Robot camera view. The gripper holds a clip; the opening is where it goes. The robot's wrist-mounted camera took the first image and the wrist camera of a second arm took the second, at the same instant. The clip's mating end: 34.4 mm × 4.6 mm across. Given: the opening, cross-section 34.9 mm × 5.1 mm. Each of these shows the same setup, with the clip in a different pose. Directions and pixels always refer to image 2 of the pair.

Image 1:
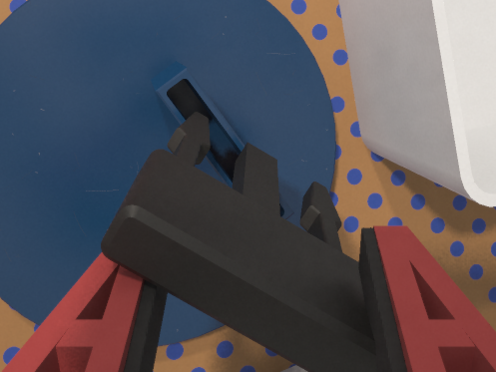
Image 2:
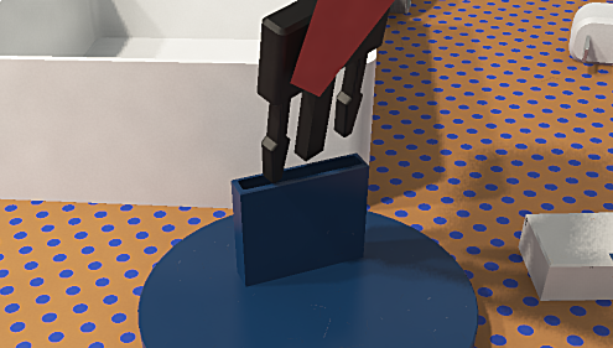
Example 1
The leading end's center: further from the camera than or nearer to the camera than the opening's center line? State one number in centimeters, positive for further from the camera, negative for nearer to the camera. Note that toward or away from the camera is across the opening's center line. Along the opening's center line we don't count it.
0.52

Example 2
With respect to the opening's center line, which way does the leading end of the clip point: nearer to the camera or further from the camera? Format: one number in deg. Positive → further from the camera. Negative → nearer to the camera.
14

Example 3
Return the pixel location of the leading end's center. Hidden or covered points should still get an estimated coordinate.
(308, 153)

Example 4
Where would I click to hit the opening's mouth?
(300, 172)

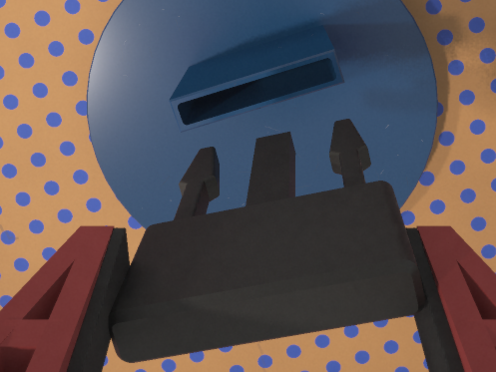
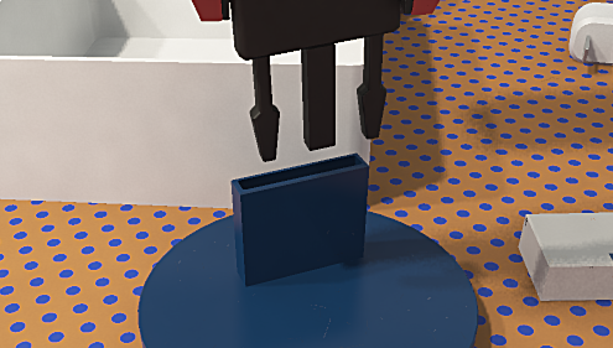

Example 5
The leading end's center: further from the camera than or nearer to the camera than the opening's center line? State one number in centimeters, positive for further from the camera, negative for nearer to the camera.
-0.69

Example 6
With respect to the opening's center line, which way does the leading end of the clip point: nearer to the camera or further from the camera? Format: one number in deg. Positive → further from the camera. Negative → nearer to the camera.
4

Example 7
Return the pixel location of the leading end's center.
(319, 145)

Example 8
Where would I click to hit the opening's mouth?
(300, 172)

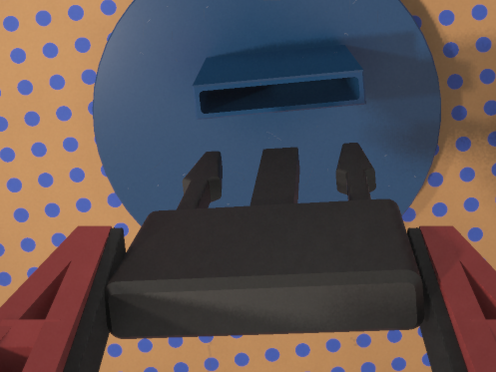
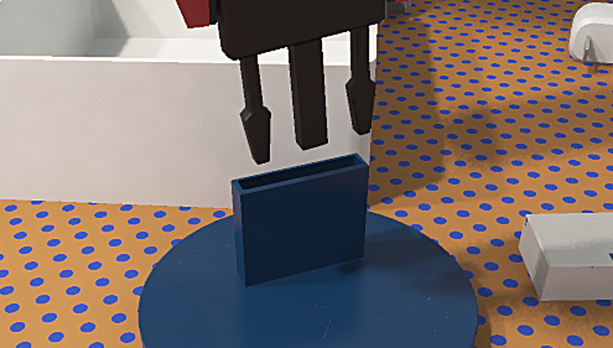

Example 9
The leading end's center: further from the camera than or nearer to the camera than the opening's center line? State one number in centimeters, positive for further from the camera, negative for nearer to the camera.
-0.88

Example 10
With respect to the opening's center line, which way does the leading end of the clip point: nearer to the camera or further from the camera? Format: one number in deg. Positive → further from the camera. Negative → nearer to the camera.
2

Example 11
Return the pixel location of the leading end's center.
(312, 144)

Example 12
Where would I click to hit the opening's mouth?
(300, 172)

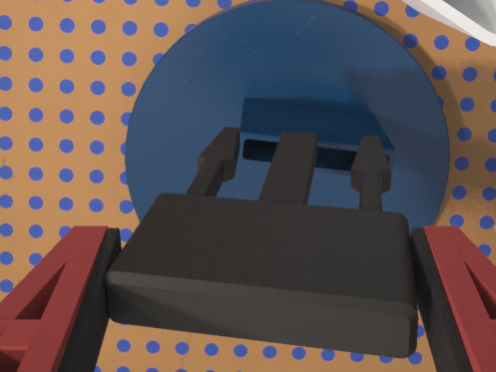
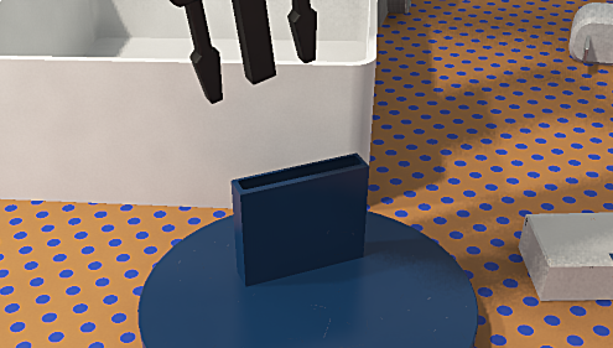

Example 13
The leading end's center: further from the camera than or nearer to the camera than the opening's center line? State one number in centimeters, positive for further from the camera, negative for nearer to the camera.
0.82

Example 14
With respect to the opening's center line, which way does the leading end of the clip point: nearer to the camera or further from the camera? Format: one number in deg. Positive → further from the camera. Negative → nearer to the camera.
10

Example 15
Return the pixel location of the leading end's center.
(261, 77)

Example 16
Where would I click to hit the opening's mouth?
(300, 172)

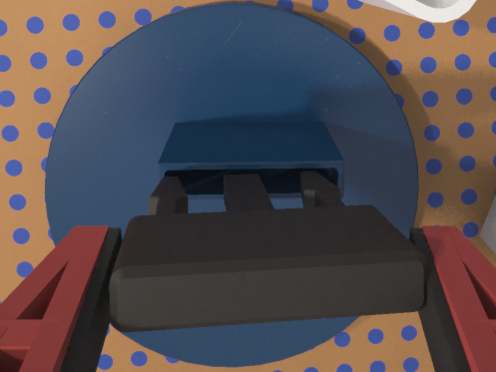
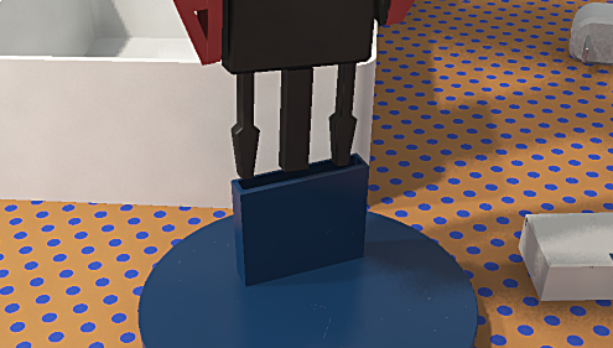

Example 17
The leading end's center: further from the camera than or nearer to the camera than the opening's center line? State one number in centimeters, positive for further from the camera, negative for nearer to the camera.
-0.10

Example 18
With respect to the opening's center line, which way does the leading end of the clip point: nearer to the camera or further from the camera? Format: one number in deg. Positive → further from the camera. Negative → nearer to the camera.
-7

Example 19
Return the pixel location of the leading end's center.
(293, 168)

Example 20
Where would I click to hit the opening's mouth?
(300, 172)

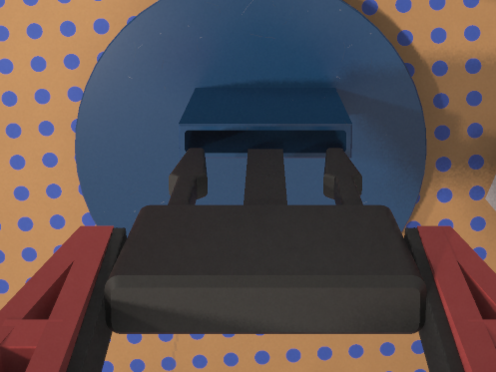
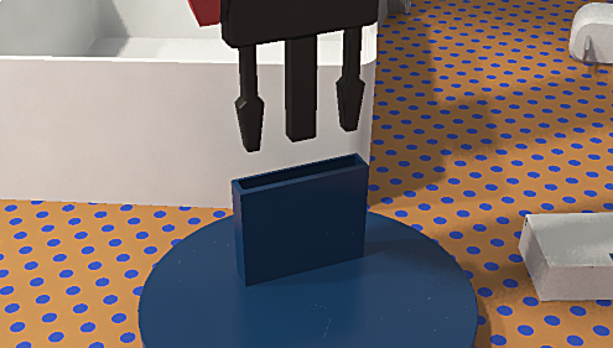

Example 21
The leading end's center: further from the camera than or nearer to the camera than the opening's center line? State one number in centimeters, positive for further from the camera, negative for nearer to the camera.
0.00

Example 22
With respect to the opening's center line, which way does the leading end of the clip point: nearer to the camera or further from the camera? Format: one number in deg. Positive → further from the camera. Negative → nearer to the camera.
0

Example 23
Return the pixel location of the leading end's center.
(300, 137)

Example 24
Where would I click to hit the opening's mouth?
(300, 172)
